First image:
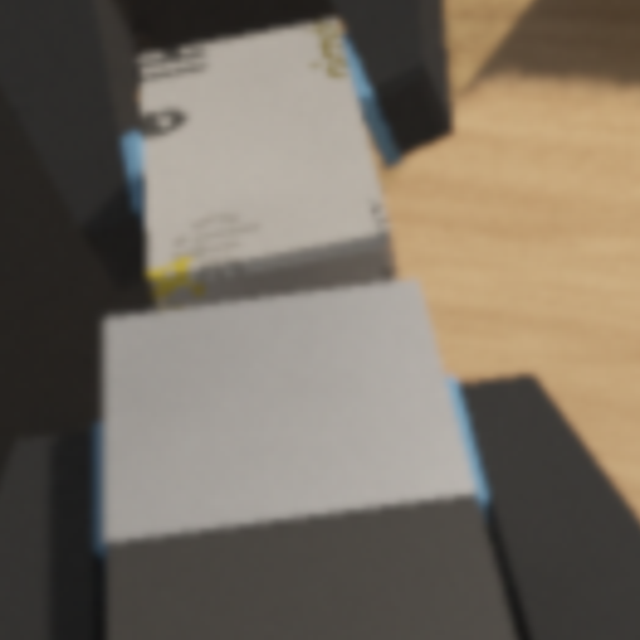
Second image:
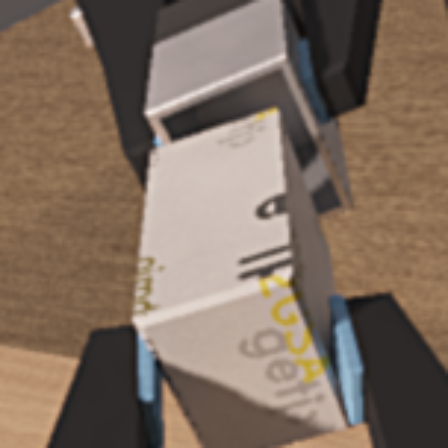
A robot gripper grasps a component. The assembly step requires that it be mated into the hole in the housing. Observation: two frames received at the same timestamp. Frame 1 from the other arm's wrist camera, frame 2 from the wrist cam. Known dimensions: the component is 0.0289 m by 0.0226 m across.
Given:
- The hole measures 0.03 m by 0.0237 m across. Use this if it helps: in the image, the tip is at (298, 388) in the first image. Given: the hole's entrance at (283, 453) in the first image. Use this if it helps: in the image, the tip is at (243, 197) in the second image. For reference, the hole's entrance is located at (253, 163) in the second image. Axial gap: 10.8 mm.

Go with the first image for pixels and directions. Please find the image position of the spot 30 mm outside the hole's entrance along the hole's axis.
(260, 290)

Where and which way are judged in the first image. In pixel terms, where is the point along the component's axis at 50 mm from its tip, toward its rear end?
(262, 158)

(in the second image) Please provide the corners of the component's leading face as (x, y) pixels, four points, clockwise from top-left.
(159, 150), (273, 112), (322, 241), (216, 275)

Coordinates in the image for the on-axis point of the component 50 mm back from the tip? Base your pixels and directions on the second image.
(248, 369)

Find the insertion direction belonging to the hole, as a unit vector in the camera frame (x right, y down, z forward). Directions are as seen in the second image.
[-0.05, -0.62, 0.79]

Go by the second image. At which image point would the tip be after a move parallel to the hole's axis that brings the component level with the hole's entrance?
(242, 169)

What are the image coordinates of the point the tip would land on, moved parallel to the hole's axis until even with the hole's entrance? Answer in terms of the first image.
(308, 451)

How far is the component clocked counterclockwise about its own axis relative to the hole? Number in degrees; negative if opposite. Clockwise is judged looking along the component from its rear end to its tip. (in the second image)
-4.0

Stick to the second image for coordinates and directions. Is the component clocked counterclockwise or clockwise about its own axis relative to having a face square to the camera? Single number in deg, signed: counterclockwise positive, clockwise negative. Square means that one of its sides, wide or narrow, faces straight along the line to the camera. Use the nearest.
18.7

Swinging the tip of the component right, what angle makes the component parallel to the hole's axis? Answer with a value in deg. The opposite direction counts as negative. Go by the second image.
0.0

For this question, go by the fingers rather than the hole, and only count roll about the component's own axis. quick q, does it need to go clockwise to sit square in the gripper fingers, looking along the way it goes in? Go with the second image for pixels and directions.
yes

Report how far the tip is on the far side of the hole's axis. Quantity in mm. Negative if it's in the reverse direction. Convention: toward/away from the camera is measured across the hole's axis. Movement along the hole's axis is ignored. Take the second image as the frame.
1

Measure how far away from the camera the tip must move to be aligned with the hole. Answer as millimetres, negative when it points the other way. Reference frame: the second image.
-1

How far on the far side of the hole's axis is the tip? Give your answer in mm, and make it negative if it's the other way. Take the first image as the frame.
0
